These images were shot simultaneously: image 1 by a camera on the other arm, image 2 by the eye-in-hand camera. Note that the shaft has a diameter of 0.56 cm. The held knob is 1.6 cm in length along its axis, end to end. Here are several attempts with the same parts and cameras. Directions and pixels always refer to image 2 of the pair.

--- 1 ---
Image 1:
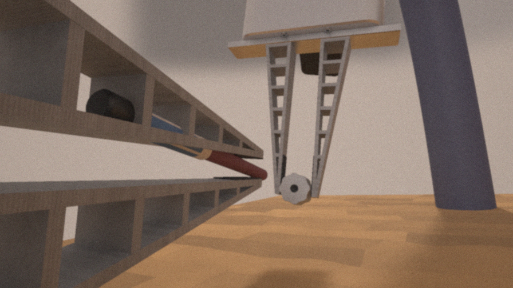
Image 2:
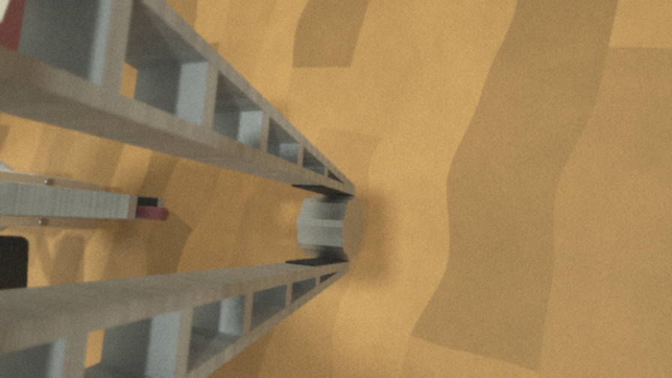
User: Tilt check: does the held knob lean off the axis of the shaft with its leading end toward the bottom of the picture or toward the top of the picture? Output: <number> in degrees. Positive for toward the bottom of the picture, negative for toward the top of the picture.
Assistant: 0.0
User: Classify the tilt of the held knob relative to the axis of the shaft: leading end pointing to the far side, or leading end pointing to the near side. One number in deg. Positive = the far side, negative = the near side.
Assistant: 0.0
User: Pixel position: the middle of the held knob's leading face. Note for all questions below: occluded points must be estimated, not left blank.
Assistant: (310, 225)
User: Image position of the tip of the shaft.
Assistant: (165, 214)
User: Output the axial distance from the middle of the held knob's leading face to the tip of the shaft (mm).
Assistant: 68 mm

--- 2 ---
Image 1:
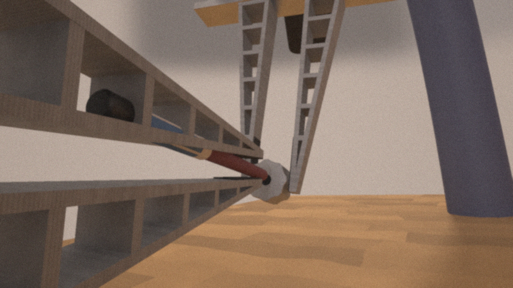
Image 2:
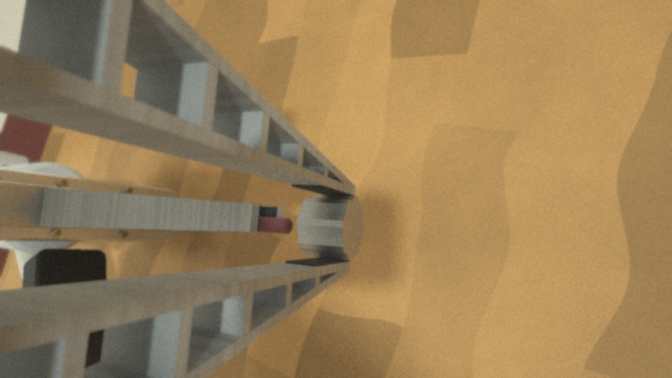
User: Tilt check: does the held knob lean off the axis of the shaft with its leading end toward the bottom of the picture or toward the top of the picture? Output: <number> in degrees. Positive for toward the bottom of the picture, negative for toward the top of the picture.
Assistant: -0.9
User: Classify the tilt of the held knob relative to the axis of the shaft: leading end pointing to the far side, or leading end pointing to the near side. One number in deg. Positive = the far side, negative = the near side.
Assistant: -2.9
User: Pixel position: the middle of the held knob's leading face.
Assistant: (310, 225)
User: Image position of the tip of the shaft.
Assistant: (290, 226)
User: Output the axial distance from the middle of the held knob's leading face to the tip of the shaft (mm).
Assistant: 7 mm
